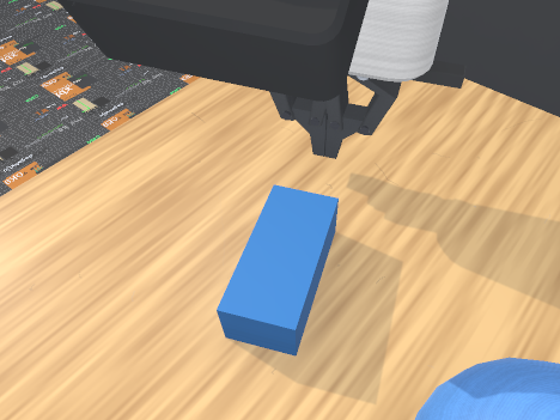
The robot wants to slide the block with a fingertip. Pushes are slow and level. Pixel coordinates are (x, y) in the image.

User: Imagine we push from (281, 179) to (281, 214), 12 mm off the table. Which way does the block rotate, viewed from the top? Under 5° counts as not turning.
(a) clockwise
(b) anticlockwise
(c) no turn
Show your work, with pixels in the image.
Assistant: In the image, it goes mostly down.
The center of mass is at (284, 265).
The push's line passes through the center of mass.
Pushing down, through the center of mass, slides it with almost no turn.
Answer: c
